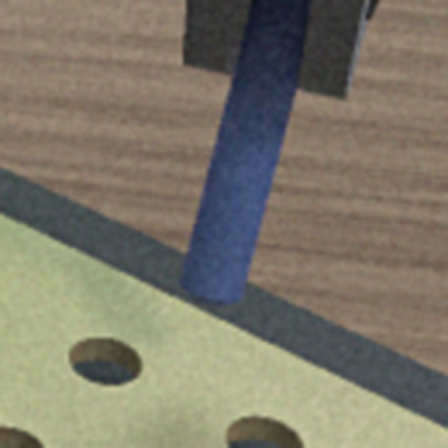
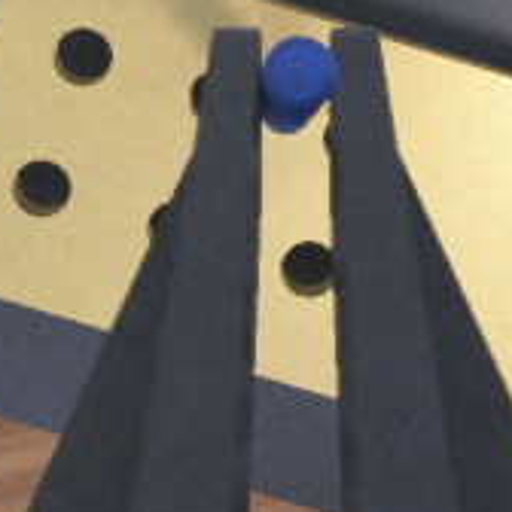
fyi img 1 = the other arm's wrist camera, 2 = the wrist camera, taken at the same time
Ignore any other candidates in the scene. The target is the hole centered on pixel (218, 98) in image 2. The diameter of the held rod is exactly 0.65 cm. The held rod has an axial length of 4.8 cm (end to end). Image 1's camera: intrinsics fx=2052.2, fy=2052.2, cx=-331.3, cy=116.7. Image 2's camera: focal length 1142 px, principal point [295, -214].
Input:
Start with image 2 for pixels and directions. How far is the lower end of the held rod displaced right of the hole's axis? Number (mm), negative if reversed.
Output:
8.8
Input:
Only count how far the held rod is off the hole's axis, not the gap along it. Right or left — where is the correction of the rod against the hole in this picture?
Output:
Left
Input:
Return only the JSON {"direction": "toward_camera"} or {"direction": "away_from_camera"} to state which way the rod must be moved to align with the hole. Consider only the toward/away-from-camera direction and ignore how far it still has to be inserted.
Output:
{"direction": "away_from_camera"}
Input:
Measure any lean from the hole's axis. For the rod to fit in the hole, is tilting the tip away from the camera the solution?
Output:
No
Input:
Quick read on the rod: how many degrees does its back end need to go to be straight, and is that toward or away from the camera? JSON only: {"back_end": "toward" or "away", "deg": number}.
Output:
{"back_end": "away", "deg": 23}
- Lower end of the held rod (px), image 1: [208, 298]
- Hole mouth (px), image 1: [105, 361]
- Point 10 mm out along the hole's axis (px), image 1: [117, 289]
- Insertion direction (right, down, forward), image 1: [-0.01, 0.82, 0.57]
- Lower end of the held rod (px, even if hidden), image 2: [285, 107]
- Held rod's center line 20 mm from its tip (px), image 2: [290, 96]
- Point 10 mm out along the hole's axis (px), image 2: [213, 125]
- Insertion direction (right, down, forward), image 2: [-0.01, -0.07, 1.00]
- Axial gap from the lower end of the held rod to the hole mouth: 10.1 mm
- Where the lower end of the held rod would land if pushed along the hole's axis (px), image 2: [285, 81]
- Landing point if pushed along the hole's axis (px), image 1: [193, 370]
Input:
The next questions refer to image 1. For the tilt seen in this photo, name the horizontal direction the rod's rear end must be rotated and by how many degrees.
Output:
Left, 4°
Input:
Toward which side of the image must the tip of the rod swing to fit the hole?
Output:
Right
